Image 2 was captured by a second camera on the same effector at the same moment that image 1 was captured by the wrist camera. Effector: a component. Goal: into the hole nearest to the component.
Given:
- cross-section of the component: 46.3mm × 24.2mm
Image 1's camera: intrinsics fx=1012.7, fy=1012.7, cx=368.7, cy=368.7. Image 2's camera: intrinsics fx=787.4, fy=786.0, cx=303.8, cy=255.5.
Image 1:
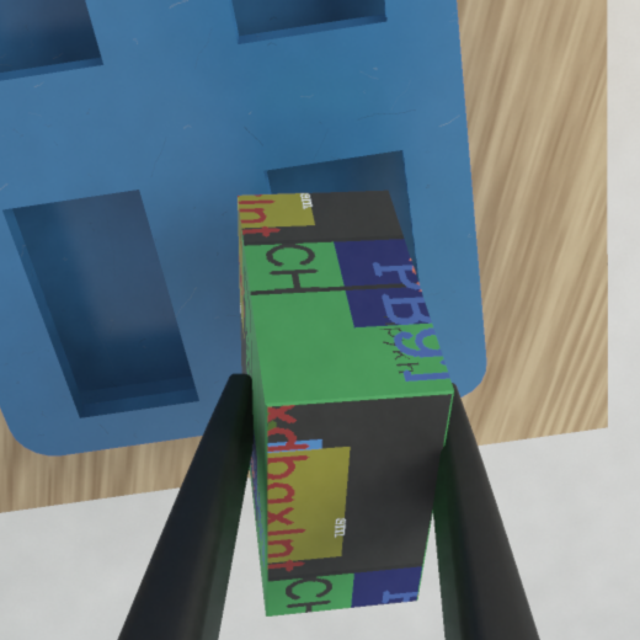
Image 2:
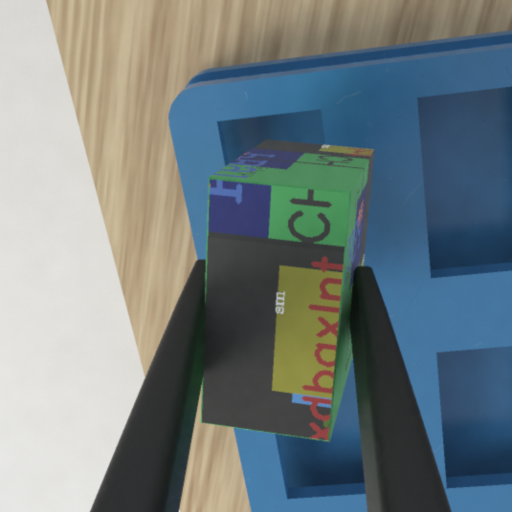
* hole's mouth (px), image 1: (352, 276)
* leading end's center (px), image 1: (309, 304)
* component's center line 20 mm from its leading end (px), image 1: (325, 383)
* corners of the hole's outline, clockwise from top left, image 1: (263, 170), (403, 149), (429, 368), (308, 385)
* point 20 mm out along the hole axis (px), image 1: (357, 332)
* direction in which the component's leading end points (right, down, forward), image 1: [-0.17, -0.68, 0.72]
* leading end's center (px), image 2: (313, 243)
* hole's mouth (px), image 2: (283, 207)
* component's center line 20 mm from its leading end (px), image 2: (298, 269)
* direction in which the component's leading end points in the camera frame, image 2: [0.16, -0.28, 0.95]
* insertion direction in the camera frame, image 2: [0.05, -0.43, 0.90]
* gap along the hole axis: 15.0 mm
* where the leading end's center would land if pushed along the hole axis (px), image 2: (315, 218)
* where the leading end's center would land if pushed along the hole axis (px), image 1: (309, 264)

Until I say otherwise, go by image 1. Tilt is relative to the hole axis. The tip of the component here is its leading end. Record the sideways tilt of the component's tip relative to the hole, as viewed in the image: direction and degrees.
Left, 6°

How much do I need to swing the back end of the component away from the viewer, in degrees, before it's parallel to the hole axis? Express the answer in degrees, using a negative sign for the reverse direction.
-9

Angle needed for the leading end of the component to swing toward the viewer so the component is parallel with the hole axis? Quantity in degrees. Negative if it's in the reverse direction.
-9

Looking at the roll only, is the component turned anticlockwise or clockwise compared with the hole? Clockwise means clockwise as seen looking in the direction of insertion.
clockwise

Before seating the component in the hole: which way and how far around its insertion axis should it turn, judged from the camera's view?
counterclockwise 11°

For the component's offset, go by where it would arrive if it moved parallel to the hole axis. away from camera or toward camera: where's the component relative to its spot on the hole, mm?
toward camera, 3.0 mm

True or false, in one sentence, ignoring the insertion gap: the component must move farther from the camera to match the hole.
True, it must move farther from the camera.

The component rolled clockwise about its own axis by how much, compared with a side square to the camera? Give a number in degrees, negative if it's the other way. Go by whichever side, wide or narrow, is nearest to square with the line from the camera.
10

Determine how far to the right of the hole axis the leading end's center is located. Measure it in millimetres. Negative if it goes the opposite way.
-8.0

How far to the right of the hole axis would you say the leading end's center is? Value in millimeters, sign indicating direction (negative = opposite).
-8.0

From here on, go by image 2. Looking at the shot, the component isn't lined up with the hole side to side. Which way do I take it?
Left
